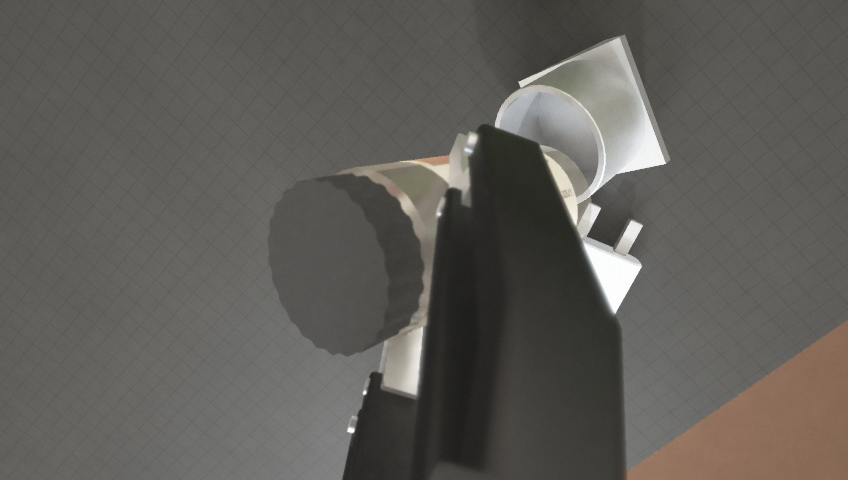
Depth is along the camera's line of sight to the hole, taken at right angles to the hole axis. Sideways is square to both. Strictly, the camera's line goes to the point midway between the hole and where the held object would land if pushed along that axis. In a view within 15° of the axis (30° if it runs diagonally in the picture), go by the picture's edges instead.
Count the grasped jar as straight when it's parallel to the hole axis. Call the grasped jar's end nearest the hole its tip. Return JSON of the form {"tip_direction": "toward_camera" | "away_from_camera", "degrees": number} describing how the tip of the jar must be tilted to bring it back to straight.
{"tip_direction": "toward_camera", "degrees": 18}
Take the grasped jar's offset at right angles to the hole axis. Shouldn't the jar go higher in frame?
Yes
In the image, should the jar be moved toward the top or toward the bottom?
Top
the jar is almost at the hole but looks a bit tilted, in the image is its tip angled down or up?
its tip is angled down.
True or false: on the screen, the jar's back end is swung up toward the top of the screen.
True
